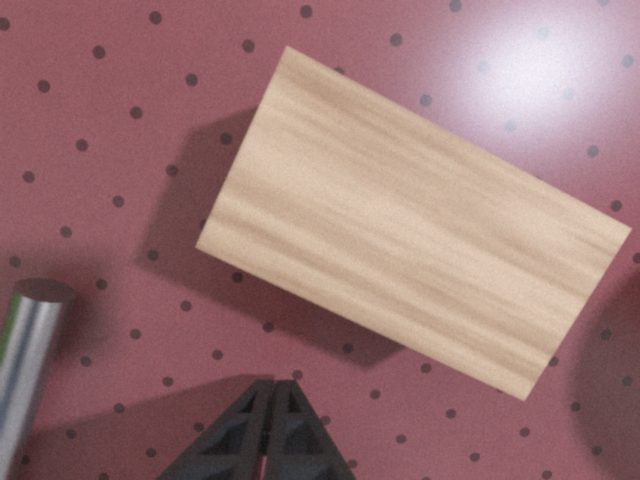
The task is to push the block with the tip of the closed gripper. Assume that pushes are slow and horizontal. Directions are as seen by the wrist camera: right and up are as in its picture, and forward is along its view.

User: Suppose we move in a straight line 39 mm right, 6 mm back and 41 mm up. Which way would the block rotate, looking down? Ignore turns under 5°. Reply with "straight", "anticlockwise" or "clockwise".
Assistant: anticlockwise

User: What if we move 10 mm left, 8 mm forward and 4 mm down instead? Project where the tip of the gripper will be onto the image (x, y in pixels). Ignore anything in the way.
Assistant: (248, 392)

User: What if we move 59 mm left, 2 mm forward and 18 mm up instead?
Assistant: (87, 329)
